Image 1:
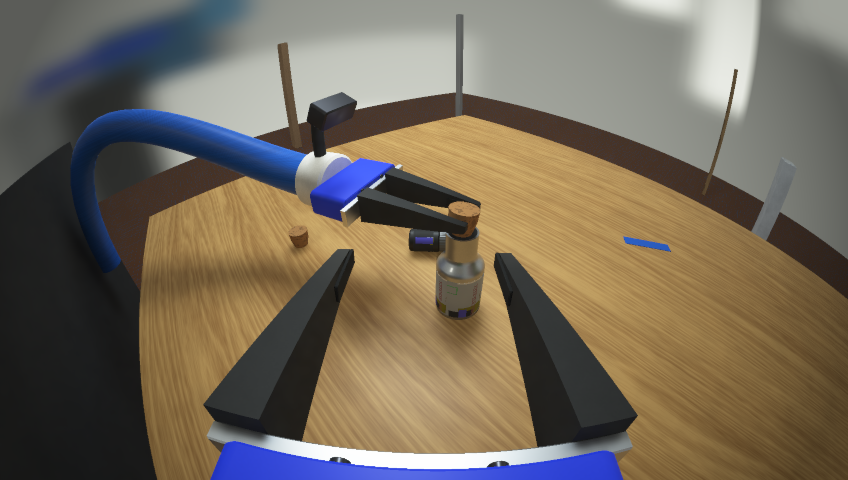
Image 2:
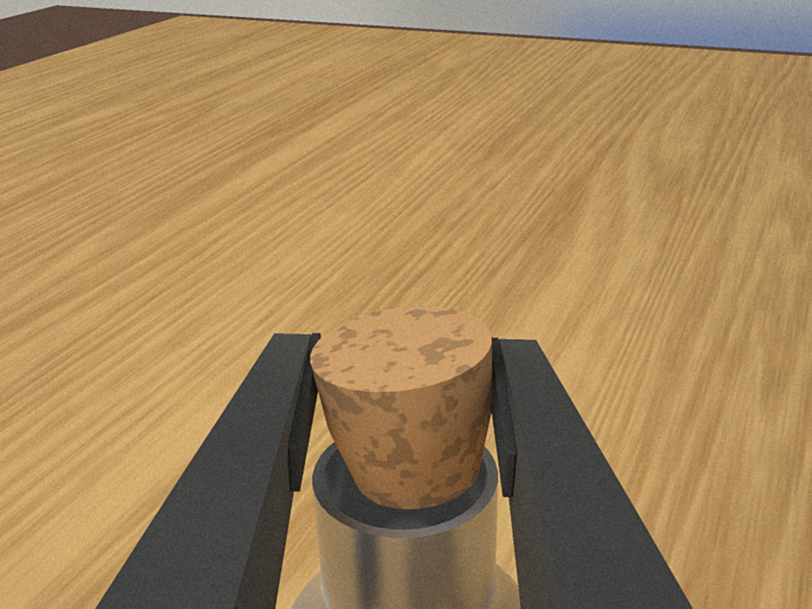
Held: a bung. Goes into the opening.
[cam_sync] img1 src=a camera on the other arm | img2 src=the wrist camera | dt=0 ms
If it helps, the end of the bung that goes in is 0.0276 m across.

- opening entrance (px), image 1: x=462, y=231
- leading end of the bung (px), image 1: x=460, y=231
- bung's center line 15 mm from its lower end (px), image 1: x=463, y=217
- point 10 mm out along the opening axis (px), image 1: x=463, y=222
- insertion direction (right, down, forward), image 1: [0.02, 0.81, 0.58]
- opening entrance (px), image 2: x=405, y=473
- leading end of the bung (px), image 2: x=417, y=470
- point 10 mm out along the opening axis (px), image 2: x=403, y=425
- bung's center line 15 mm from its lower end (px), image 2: x=407, y=394
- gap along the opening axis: 1.3 mm
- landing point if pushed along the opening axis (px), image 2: x=417, y=476
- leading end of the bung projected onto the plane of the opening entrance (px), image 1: x=460, y=232
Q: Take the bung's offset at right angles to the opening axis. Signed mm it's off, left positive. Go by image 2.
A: -2.2 mm
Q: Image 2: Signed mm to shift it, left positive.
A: 2.2 mm
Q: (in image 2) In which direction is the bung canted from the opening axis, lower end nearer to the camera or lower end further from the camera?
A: nearer
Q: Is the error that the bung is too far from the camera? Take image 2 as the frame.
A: No
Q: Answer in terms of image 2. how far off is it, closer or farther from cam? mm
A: closer, 1.0 mm
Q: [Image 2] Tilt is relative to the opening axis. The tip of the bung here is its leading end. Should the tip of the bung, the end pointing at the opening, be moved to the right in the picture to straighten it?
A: No
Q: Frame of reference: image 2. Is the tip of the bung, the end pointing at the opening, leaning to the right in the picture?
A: Yes
